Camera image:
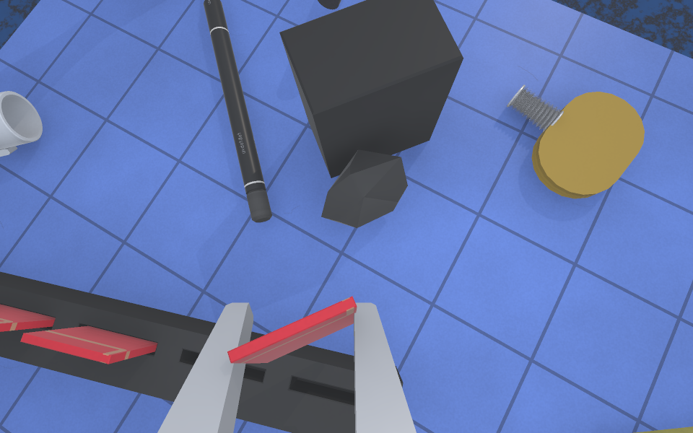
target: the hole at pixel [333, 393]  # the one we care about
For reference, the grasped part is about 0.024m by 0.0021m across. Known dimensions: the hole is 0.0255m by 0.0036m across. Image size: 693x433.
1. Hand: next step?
Swing the grasped part's rear end 3° to the left and 9° toward the bottom of the picture, pivoting on its leading end. Turn it 36° clockwise, as seen from its rear end. Shift the grasped part 5.3 mm to the right and 16.1 mm toward the bottom of the picture. Then slide it straight in.
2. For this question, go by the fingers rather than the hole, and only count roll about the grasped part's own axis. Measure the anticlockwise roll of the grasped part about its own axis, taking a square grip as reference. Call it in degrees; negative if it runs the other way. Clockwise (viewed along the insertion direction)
24
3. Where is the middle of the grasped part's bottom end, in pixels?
[309, 339]
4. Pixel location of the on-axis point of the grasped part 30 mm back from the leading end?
[294, 329]
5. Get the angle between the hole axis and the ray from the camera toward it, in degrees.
14°
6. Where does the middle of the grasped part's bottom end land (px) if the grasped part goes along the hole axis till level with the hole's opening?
[316, 334]
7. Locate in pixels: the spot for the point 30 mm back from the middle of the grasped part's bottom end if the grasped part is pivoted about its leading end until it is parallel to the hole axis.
[285, 358]
